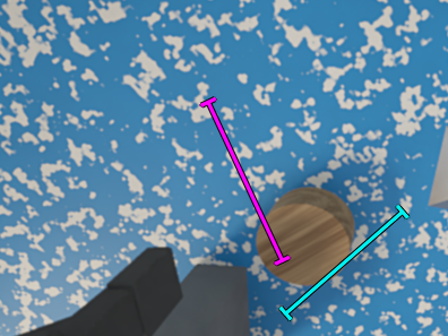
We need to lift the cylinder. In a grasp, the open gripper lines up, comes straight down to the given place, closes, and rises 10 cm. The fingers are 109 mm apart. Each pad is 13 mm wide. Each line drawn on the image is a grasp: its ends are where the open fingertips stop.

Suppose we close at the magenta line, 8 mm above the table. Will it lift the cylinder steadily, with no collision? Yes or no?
No
